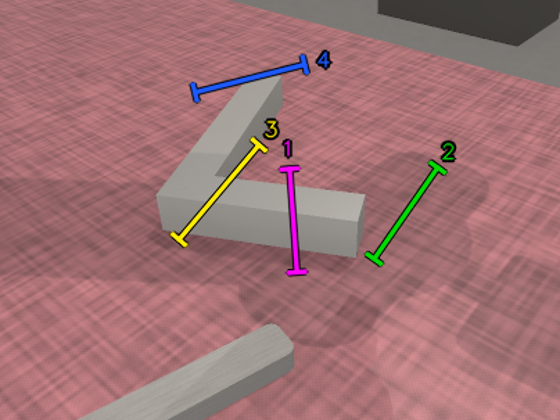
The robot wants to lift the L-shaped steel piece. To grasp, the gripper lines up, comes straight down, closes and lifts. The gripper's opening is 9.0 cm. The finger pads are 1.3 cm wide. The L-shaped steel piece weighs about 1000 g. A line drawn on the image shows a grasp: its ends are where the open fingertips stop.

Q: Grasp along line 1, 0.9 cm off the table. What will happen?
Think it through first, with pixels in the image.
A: Open fingertips: [289, 168] and [297, 272]
Way in: clear.
The fingers overlap it by 1.4 cm from their tips.
Width at the pads: 2.7 cm
Once gripped, the pads press on it about 15° from head-on.
Weight: about 1000 g
Center of mass: [246, 164], 6.0 cm horizontally from the middle of where it's gripped
That's more twist than the pads can resist.
Answer: It swings in the fingers, since they grip too far from its center of mass.
